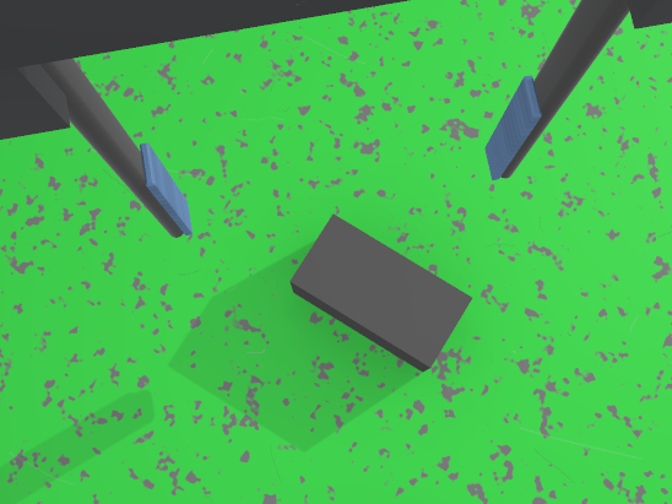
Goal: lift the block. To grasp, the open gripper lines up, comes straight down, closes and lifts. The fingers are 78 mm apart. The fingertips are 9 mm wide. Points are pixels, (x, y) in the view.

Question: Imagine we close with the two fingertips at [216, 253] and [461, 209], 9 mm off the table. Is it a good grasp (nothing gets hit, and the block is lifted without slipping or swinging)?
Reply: No.
